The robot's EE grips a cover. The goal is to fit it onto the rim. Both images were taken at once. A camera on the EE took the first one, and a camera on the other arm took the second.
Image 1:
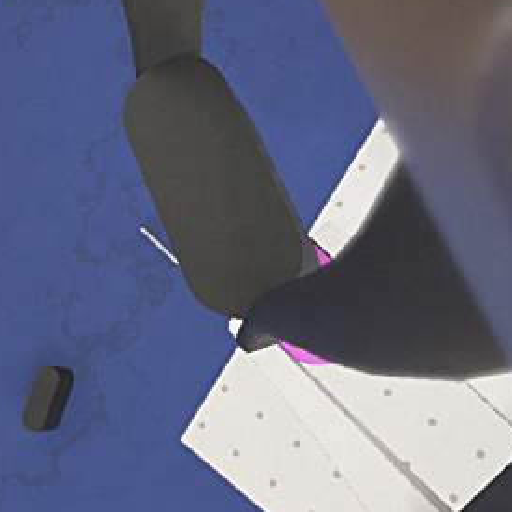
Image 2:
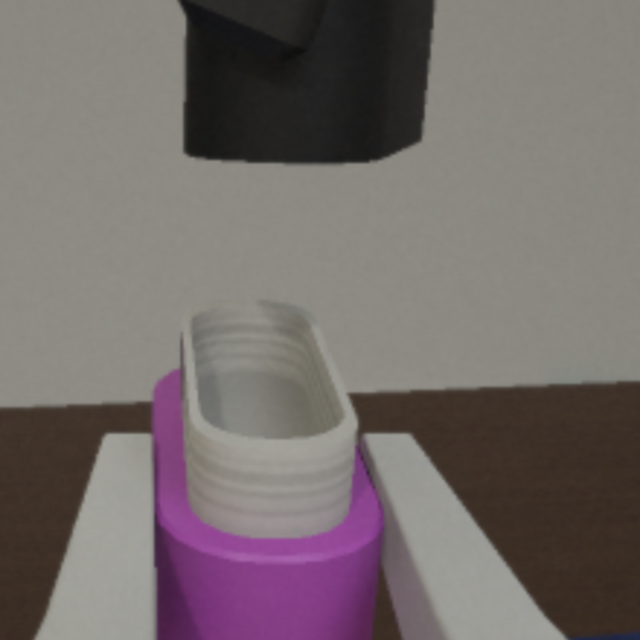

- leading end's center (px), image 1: (238, 206)
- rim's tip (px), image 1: (269, 269)
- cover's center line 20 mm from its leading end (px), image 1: (211, 182)
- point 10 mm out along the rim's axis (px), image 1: (263, 268)
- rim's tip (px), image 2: (259, 362)
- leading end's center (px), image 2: (314, 147)
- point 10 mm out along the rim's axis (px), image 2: (263, 283)
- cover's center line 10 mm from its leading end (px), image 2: (319, 59)
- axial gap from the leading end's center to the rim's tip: 23 mm
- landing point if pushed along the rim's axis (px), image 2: (301, 330)
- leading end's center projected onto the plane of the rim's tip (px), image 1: (254, 219)
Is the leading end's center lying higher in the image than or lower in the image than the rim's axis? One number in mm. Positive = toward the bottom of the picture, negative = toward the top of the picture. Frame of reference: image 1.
-13
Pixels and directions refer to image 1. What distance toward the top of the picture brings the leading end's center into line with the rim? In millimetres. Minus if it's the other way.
-13
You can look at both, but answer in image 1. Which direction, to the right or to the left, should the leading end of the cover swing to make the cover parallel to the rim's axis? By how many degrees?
left, 5°
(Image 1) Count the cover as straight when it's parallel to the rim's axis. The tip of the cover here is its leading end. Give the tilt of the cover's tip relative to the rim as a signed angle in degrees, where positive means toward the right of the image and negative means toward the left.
+5°
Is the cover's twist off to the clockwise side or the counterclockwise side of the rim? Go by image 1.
clockwise
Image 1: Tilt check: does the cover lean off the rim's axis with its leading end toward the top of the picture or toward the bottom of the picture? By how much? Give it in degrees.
down, 5°
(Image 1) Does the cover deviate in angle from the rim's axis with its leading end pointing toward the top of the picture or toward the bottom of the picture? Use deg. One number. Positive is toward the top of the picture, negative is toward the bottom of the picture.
-5
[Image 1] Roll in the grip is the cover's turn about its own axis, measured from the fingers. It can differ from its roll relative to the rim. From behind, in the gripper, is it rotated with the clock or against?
against
